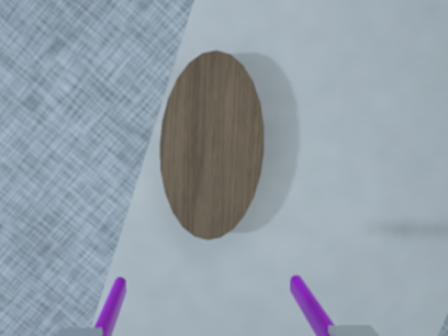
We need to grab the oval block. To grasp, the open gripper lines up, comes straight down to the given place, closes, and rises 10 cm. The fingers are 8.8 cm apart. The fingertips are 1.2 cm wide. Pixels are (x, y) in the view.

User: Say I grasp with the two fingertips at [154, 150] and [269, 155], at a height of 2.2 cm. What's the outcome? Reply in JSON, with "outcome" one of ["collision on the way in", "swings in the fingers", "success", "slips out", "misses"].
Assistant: {"outcome": "misses"}
